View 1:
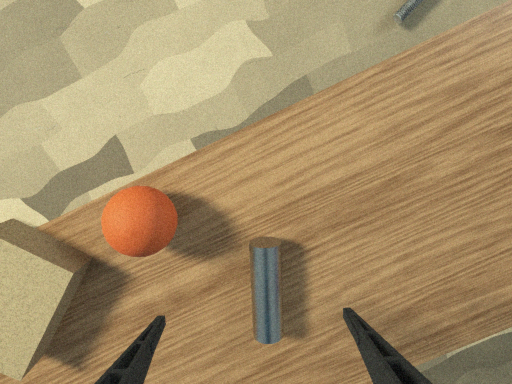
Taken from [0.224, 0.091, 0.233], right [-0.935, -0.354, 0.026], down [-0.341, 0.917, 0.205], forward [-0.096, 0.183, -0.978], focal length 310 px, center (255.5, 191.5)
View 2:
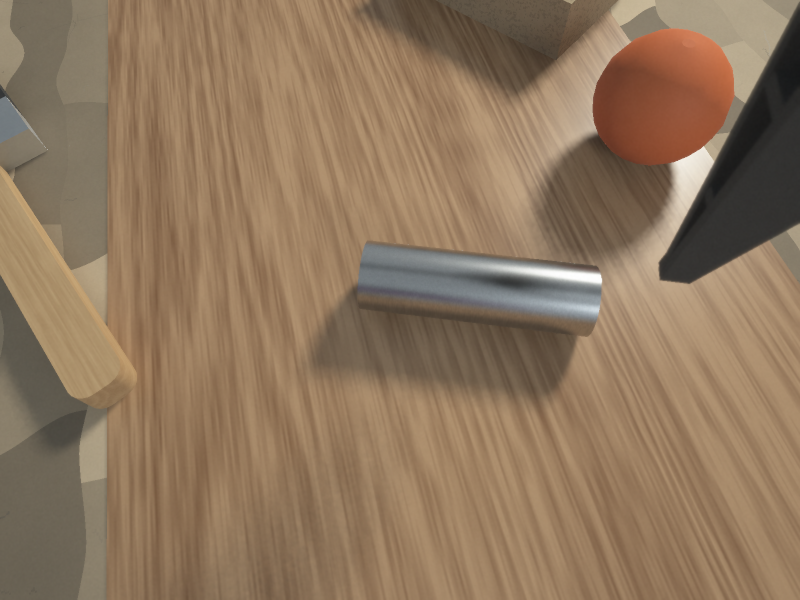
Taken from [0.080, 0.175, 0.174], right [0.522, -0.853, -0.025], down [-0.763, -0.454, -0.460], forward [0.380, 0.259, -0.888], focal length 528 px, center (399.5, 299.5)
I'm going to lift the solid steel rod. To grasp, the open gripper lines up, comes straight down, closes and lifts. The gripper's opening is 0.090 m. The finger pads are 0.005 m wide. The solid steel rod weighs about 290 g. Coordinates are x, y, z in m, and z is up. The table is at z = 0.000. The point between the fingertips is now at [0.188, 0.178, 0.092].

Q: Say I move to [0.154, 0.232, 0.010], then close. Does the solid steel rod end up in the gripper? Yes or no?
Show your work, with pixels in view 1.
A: Open fingertips: [212, 327] and [323, 322]
Their height above the table: 0.010 m
Way in: clear.
The fingers overlap it by 0.015 m from their tips.
Width at the pads: 0.024 m
Once gripped, the pads press on it head-on.
Weight: about 290 g
Center of mass: [266, 289], 0.033 m horizontally from the middle of where it's gripped
The pads can hold that.
Answer: Yes

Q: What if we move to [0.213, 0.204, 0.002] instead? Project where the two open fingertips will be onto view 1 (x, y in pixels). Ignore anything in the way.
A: [155, 268] and [268, 264]

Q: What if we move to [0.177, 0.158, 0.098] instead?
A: [197, 298] and [383, 291]

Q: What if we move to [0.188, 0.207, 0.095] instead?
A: [147, 370] and [322, 362]

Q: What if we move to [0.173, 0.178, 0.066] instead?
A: [201, 300] and [352, 294]
